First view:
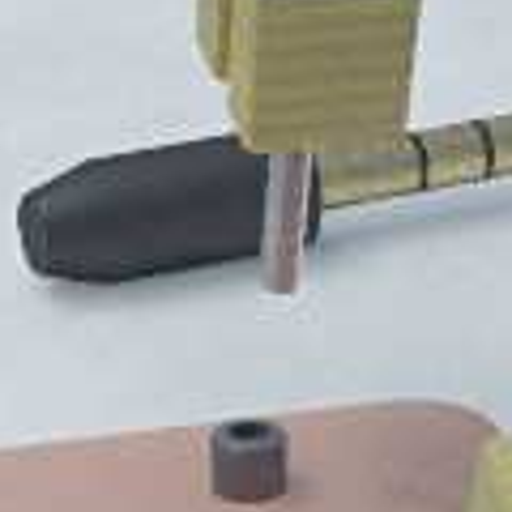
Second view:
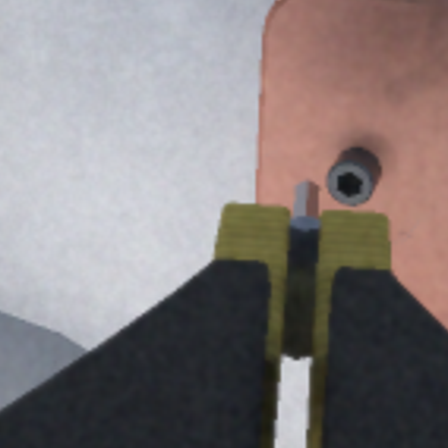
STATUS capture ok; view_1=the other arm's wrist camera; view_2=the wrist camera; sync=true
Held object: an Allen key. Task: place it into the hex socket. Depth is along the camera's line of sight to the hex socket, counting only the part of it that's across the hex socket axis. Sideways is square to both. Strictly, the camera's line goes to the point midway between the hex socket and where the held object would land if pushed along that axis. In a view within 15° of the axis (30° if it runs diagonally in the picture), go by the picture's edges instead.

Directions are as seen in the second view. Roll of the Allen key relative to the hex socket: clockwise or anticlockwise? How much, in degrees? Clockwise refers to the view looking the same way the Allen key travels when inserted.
Can't tell exactly from this view: probably between 16° clockwise and 13° anticlockwise. I'd look again from closer, or from another side.
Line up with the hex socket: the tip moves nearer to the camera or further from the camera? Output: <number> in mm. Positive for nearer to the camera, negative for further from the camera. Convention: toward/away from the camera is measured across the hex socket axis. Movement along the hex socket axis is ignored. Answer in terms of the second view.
-1.8
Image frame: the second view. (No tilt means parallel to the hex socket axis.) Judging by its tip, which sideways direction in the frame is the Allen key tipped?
Left
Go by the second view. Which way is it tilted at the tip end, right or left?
left
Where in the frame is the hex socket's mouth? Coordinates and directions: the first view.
(248, 431)
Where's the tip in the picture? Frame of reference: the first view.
(279, 286)
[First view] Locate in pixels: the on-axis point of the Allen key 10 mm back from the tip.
(288, 175)
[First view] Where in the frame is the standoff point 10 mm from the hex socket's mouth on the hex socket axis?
(248, 313)
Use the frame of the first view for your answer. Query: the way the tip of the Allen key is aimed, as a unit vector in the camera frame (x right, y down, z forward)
[0.02, 0.74, 0.68]
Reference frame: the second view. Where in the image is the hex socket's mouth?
(349, 184)
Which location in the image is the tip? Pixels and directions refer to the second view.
(307, 191)
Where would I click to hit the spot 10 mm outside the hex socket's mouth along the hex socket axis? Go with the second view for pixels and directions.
(330, 217)
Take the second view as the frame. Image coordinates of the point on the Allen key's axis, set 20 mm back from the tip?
(302, 269)
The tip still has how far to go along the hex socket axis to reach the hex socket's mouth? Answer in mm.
10.7 mm
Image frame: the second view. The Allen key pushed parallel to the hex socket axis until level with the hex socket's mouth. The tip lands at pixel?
(328, 157)
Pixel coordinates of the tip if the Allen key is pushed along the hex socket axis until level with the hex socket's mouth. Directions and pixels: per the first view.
(279, 411)
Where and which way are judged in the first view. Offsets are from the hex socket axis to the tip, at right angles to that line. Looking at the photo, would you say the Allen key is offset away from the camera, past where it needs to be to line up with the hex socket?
Yes
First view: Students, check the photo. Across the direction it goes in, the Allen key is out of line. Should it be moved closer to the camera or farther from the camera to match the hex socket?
Closer
